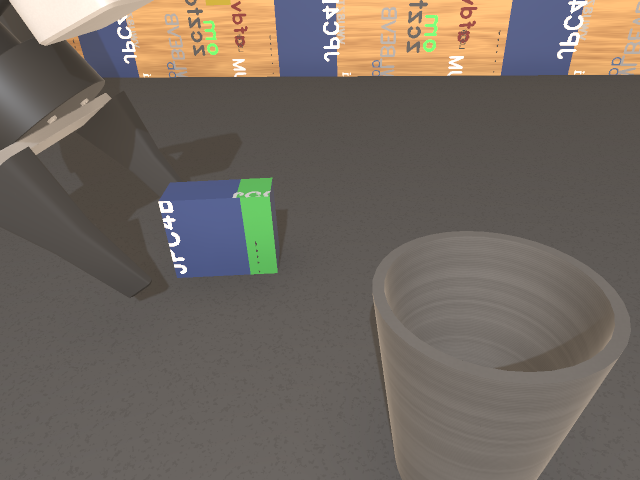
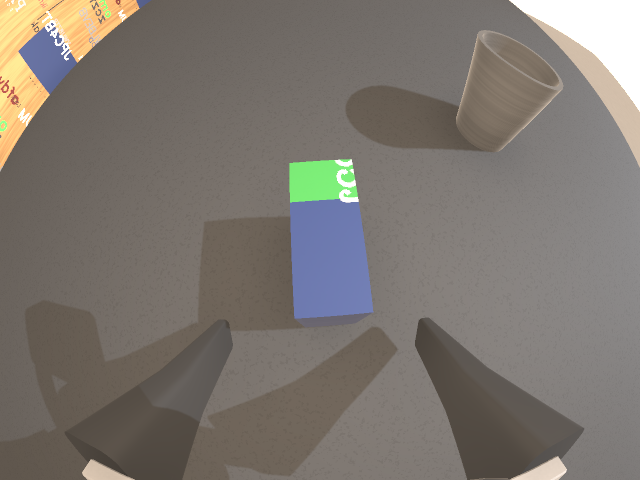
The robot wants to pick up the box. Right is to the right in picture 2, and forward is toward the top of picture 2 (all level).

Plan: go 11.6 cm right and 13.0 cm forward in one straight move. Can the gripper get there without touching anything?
No
